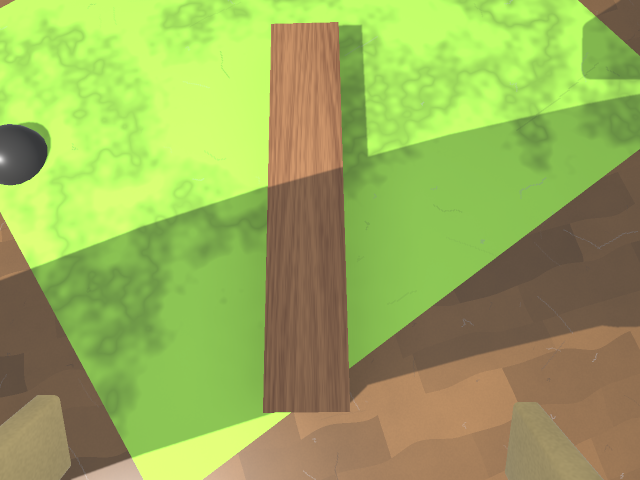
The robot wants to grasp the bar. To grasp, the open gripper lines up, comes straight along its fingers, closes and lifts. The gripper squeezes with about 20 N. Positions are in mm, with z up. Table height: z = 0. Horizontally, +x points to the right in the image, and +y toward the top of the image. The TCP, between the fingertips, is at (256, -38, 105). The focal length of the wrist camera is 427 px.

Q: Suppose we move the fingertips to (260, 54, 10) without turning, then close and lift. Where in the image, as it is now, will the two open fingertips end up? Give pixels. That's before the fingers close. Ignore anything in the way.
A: (215, 201) and (416, 201)

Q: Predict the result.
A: It's held firmly, and lifts cleanly.
